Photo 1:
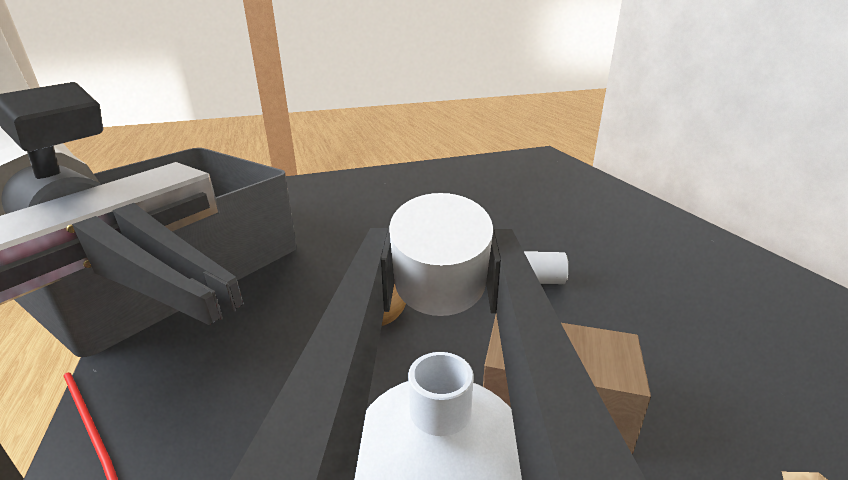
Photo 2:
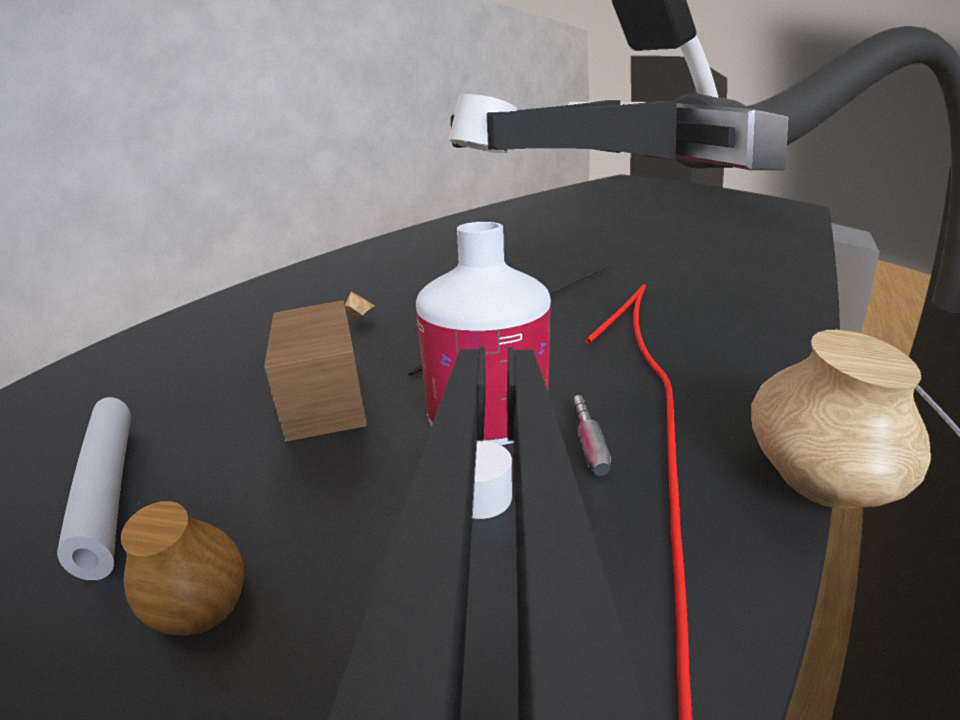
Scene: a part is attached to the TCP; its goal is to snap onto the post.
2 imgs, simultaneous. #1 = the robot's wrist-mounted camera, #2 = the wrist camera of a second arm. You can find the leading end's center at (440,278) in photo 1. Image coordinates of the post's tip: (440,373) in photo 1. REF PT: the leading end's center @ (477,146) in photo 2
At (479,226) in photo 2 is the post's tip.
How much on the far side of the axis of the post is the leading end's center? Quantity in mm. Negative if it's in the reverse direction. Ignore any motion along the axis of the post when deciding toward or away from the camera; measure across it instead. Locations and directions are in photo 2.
-0.4

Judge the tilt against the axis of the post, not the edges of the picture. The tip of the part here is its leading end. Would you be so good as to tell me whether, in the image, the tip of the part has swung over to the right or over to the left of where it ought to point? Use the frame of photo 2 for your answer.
It has swung 15° over to the left.

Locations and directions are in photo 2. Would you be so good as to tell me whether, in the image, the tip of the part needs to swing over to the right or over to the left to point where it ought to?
It needs to swing 15° over to the right.

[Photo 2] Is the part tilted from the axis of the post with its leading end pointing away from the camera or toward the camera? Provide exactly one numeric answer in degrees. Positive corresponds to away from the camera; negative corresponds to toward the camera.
-10

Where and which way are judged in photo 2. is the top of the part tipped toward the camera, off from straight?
no
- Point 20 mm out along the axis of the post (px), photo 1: (441,327)
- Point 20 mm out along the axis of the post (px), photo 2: (478,186)
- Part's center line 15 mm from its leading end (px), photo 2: (484,116)
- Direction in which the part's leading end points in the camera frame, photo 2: [-0.22, 0.93, 0.31]
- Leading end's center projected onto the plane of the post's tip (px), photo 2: (481,226)
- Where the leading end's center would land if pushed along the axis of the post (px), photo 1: (439,374)

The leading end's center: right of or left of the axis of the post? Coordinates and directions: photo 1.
Left

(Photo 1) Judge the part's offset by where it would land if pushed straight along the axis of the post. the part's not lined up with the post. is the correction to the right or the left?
to the right

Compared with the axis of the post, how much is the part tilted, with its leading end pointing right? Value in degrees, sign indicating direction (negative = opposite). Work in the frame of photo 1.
0
